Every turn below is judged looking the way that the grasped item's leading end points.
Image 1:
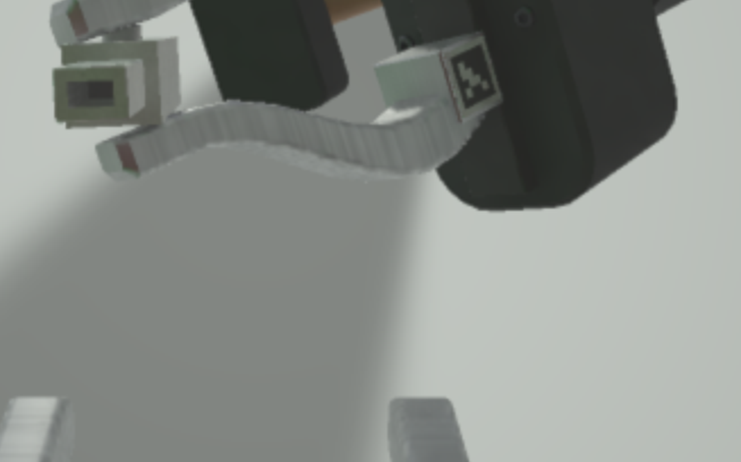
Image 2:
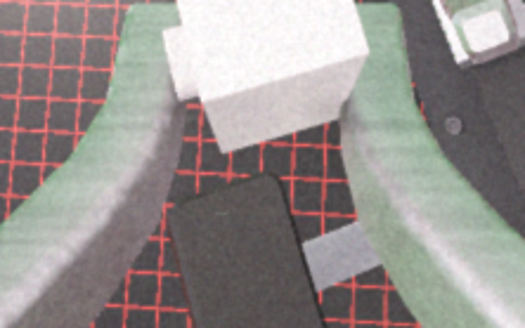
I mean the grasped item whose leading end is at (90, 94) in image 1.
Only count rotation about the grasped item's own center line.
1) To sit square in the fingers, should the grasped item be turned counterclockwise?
No

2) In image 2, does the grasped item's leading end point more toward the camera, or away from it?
Away
